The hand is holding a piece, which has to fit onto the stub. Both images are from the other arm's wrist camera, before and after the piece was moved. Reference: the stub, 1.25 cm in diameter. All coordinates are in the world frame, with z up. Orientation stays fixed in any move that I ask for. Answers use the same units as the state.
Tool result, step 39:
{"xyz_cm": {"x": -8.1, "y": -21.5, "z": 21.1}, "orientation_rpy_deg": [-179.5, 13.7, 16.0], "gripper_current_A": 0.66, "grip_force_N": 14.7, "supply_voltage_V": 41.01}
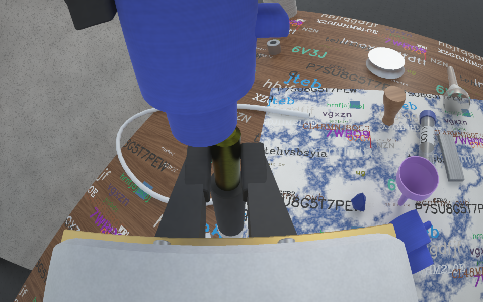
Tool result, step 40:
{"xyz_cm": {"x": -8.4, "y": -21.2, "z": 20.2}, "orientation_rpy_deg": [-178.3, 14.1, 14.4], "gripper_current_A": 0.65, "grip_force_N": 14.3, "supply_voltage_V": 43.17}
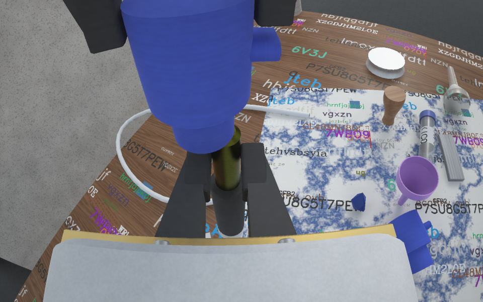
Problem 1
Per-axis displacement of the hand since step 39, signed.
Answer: {"x": -0.3, "y": 0.3, "z": -0.9}
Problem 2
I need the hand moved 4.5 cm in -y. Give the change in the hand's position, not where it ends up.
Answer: {"x": 0.0, "y": -4.5, "z": 0.0}
